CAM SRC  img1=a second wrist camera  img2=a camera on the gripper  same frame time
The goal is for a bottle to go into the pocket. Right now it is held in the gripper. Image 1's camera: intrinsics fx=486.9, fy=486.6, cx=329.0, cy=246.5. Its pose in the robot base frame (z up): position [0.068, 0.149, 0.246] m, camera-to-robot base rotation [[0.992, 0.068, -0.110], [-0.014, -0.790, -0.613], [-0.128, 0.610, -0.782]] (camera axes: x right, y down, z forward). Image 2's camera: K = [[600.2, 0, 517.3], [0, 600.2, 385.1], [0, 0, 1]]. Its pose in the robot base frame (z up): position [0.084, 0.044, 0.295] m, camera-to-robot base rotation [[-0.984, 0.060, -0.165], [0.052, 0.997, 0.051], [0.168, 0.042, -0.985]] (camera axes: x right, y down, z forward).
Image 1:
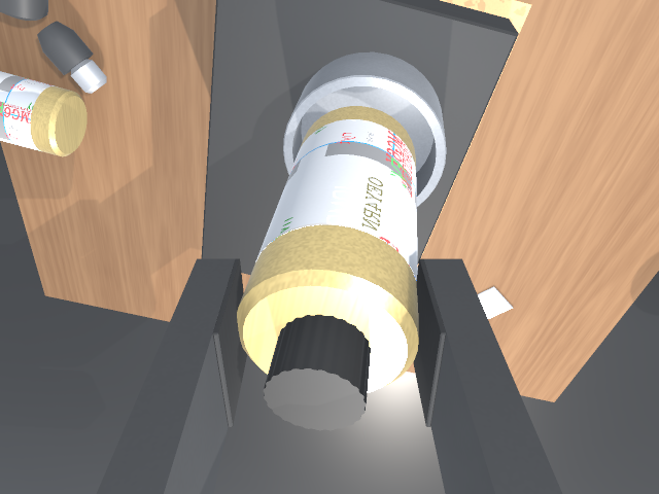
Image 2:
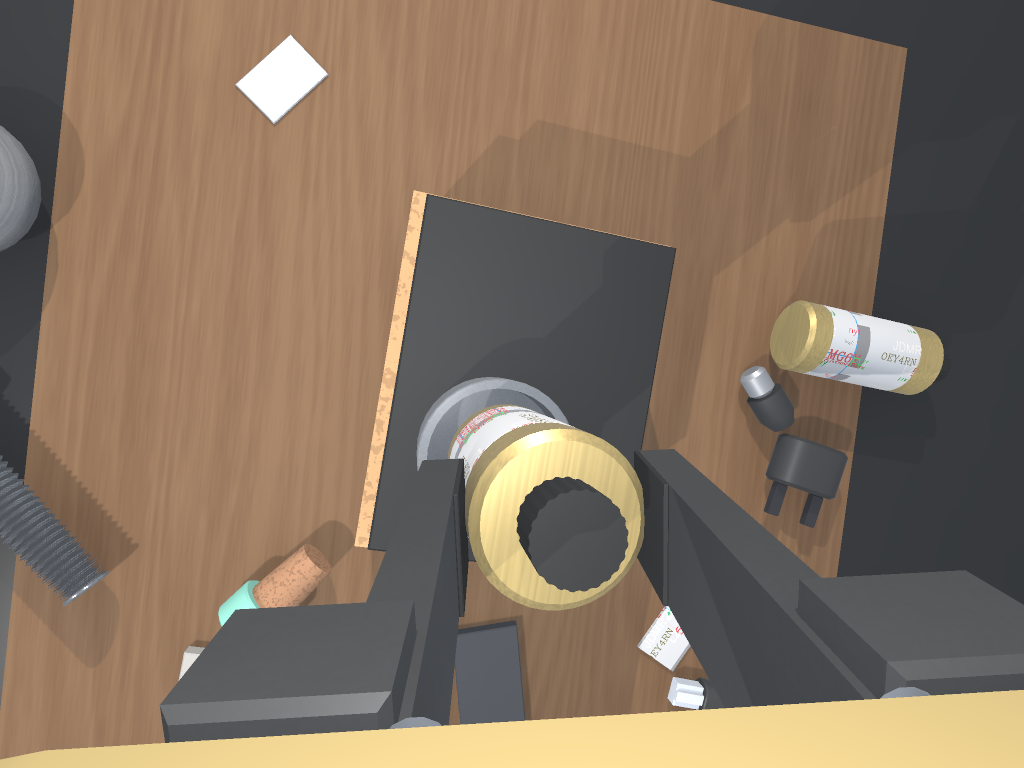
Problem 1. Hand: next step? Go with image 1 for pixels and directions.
It's lined up and straight, so push it straight in.
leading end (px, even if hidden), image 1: [357, 158]
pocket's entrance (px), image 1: [362, 157]
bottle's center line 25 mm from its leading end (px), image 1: [349, 201]
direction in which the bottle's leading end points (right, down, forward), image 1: [0.13, -0.61, 0.78]
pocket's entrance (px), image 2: [498, 459]
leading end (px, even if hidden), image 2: [503, 460]
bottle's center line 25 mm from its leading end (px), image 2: [517, 474]
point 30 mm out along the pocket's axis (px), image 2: [513, 477]
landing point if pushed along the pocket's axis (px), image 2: [503, 459]
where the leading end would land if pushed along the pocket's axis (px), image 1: [358, 156]

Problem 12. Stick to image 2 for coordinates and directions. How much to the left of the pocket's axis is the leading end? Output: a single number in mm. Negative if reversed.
-2

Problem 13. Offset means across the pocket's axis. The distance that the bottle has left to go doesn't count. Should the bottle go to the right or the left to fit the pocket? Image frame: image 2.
It should go to the left.

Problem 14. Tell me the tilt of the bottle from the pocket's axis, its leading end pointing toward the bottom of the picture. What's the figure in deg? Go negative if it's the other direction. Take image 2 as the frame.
+0.4
